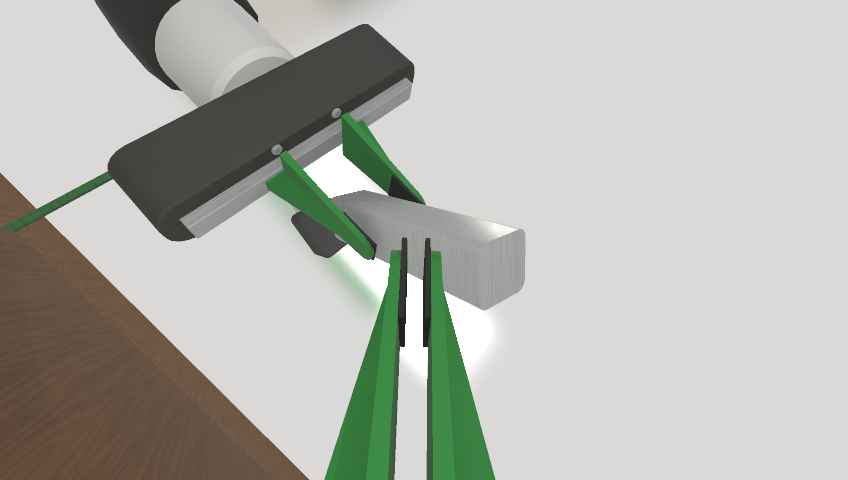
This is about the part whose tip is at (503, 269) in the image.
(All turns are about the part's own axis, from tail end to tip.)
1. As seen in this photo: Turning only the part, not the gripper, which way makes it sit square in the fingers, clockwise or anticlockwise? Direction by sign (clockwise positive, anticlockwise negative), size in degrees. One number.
-22.4
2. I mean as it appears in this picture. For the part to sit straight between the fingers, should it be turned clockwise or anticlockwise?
anticlockwise
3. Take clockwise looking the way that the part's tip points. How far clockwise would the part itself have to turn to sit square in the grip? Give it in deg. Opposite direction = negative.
22.4
